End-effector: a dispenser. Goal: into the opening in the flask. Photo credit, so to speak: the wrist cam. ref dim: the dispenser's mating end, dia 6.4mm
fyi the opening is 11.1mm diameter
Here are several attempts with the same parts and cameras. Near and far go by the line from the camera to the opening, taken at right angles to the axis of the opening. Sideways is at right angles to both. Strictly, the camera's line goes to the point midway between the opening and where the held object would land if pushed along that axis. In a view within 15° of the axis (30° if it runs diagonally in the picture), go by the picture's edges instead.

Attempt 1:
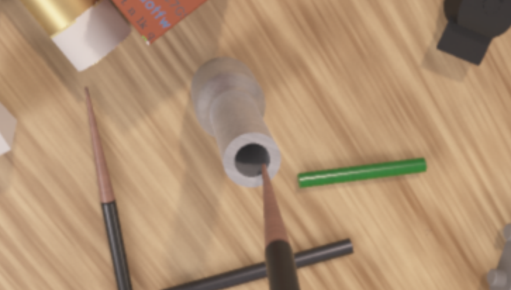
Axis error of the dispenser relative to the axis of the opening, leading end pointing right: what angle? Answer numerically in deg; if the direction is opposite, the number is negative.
6
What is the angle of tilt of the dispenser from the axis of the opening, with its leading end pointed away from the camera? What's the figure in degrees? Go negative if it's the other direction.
-1
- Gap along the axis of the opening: 0.9 mm

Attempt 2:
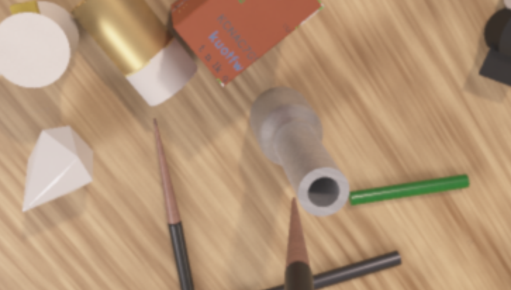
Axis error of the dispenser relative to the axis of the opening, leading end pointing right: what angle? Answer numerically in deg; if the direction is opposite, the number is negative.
7
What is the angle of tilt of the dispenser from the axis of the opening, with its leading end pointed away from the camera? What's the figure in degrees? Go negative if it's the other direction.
8
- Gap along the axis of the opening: 16.1 mm
